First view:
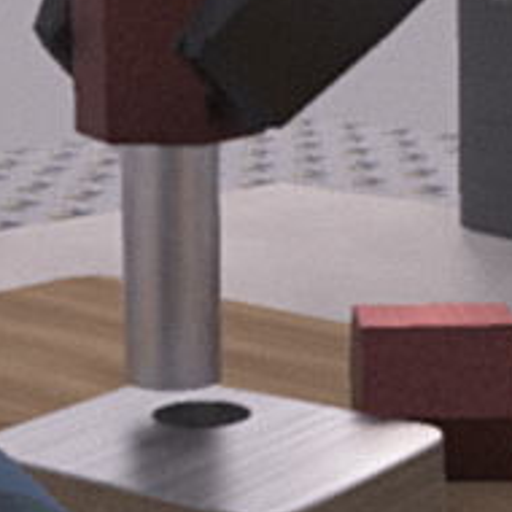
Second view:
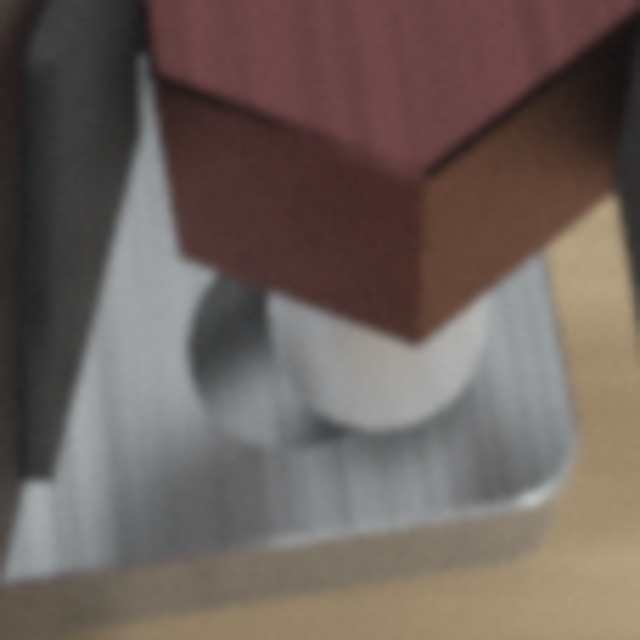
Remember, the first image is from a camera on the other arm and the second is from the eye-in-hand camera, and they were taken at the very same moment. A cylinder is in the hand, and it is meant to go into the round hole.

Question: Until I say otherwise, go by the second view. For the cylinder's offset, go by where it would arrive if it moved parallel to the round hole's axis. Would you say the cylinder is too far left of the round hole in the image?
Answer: No
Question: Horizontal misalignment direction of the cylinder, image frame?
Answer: right
